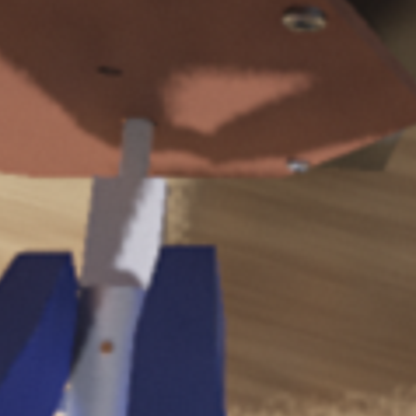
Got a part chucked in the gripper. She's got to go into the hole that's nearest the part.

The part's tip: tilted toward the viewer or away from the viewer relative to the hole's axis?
away
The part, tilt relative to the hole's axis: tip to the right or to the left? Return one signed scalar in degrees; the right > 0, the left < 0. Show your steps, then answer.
Tip at (139, 123)
30 mm back along its center line: (115, 325)
If it were straight, that would be at (120, 328)
The difference has a component of 4.8 px to the left
At about 7.26 px/mm, that's 4.8 / 7.26 = 0.7 mm
Its tail end leans asin(0.7 / 30) = 1° that way, so its tip points to the right
Final answer: 1
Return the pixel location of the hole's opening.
(141, 122)
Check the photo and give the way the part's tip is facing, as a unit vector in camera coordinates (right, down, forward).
[0.06, -0.97, 0.24]
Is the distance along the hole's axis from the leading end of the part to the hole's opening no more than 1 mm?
yes
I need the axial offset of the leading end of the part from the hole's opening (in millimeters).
0.5
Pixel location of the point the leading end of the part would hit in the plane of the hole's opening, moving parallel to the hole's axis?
(139, 120)
